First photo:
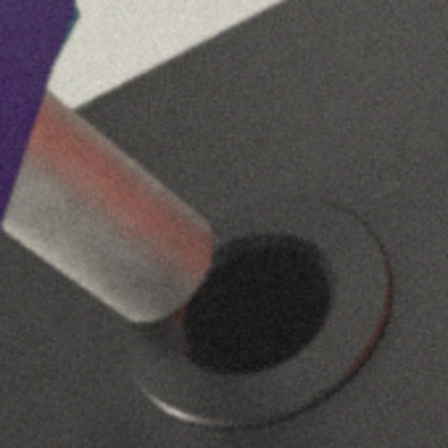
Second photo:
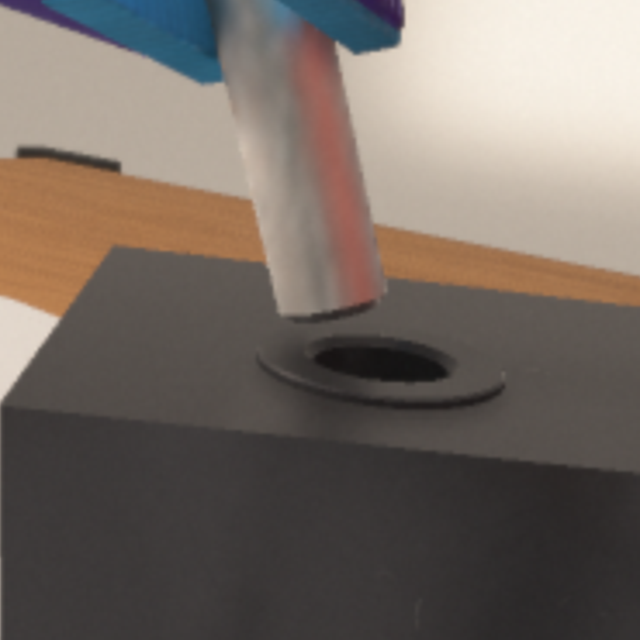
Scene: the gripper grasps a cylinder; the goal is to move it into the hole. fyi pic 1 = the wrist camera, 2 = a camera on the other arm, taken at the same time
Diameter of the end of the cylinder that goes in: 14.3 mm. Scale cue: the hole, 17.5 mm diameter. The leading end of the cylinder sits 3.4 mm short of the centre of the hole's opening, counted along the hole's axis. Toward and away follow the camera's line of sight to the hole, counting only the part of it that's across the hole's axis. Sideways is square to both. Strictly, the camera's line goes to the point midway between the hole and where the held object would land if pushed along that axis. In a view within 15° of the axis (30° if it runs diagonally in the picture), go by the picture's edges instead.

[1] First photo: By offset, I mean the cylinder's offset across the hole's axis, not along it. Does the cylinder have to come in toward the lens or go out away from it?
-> in
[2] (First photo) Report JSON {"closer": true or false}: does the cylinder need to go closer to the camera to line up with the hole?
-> {"closer": true}
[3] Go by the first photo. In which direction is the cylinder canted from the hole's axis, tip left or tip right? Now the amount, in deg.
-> 18° right
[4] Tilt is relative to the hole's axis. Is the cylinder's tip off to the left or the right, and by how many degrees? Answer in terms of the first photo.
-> The right, 18°
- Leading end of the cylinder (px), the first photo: (172, 272)
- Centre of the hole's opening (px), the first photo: (252, 301)
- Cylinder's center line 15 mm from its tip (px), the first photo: (82, 204)
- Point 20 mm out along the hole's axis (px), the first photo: (189, 187)
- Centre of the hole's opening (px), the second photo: (382, 357)
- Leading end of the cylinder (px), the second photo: (335, 312)
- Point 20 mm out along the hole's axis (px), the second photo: (399, 200)
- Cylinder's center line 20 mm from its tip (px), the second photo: (300, 155)
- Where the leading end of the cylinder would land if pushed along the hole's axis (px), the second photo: (333, 338)
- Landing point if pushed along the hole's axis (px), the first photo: (182, 290)
